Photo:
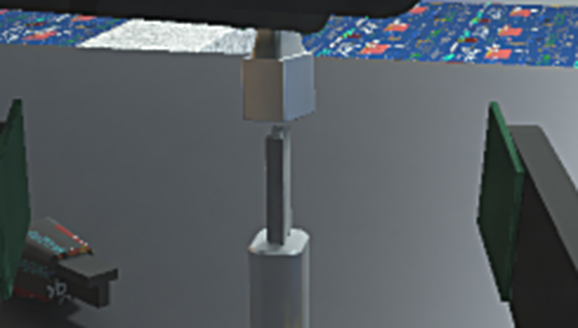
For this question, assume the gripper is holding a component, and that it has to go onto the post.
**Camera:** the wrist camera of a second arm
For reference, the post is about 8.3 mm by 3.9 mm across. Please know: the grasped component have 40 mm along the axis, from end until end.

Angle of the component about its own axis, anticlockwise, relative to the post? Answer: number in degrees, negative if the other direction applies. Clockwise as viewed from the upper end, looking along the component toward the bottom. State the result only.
-16
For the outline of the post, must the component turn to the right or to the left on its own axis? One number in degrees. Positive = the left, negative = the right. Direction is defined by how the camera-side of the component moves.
-16
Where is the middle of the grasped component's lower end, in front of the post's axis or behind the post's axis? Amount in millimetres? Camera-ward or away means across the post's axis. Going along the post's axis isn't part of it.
behind, 3.8 mm
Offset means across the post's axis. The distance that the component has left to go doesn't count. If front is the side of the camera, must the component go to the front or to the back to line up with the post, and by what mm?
To the front, 3.8 mm.
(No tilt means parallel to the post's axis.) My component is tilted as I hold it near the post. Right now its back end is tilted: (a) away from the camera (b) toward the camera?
a
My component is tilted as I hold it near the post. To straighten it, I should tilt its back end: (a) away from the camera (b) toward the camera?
b
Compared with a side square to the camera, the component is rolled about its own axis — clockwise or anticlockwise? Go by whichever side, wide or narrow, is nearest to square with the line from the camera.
clockwise
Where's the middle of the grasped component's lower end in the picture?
(279, 116)
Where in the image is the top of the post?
(277, 129)
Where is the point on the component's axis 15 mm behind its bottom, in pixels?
(277, 48)
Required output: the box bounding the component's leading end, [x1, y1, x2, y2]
[242, 109, 316, 123]
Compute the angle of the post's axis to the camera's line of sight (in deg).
75 degrees
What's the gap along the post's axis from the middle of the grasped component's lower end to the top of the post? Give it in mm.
2.0 mm
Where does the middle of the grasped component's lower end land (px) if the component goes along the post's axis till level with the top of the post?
(279, 125)
